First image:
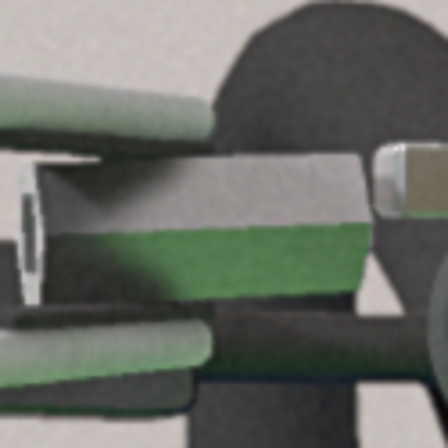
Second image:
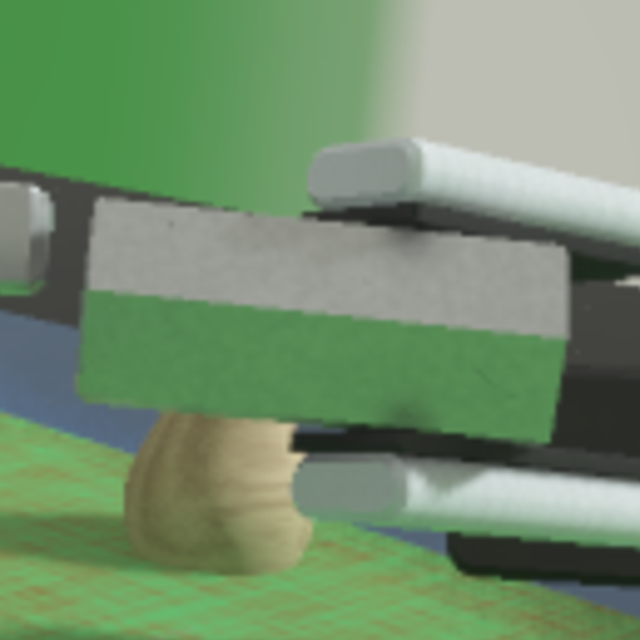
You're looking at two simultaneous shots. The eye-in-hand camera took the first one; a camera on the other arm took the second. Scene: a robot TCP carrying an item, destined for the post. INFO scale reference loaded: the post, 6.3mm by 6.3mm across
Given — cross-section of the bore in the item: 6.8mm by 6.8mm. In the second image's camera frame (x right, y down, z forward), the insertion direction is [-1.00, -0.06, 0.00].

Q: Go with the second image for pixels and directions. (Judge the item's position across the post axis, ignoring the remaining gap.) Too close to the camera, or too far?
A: Too close.
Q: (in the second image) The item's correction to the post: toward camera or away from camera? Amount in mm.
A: Away from camera, 2 mm.
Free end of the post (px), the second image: x=48, y=241
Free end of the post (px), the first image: x=382, y=180
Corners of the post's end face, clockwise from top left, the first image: x=372, y=152, x=393, y=149, x=393, y=209, x=372, y=210
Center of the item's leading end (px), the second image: x=86, y=301
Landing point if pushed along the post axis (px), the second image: x=43, y=298
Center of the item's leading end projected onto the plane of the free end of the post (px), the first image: x=377, y=222
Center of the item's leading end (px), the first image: x=349, y=222
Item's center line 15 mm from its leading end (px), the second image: x=332, y=326
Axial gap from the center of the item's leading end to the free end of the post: 3 mm
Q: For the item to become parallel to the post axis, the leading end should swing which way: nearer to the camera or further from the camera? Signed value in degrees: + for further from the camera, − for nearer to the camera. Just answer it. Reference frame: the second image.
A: 0
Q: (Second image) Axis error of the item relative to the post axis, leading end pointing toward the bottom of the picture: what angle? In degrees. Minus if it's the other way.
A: -2
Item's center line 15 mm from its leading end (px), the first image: x=184, y=228
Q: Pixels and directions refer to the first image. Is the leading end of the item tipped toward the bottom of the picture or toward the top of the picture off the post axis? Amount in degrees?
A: 2° up
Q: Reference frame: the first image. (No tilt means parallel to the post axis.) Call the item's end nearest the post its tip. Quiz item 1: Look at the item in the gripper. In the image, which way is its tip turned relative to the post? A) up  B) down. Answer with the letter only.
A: A
